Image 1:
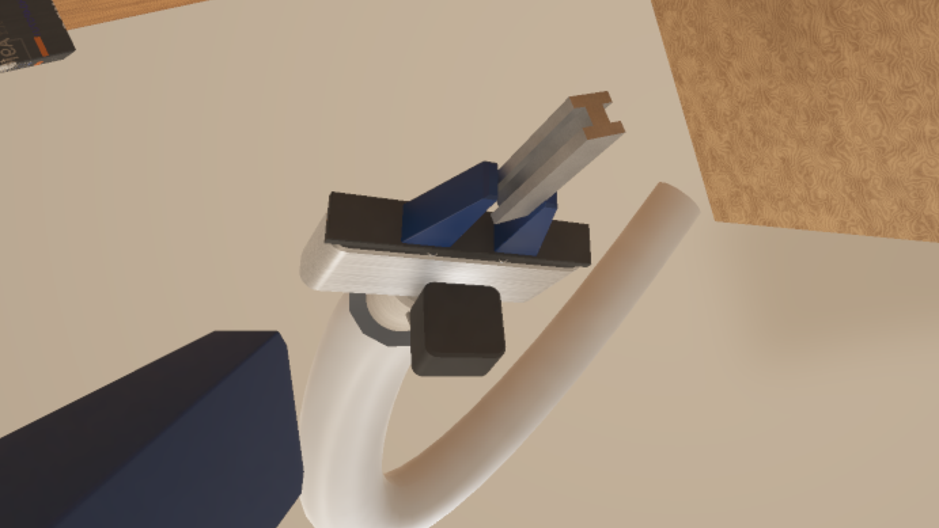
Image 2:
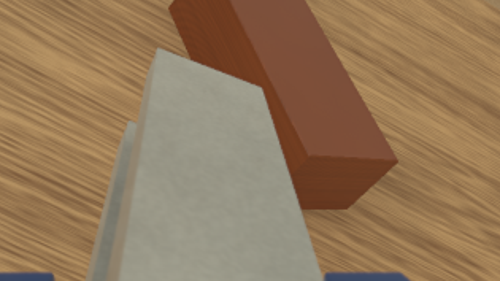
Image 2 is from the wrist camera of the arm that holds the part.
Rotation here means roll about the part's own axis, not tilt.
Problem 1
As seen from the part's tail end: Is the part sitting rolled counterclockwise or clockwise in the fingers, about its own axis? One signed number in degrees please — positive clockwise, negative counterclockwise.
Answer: 22

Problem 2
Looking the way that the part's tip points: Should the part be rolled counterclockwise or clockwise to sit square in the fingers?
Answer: counterclockwise

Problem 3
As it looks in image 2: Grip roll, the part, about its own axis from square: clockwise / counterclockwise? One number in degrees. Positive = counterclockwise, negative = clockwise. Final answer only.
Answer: -22

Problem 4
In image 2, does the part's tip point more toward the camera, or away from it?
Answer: away

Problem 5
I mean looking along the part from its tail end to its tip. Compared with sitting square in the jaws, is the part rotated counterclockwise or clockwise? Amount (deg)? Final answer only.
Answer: 22 degrees clockwise
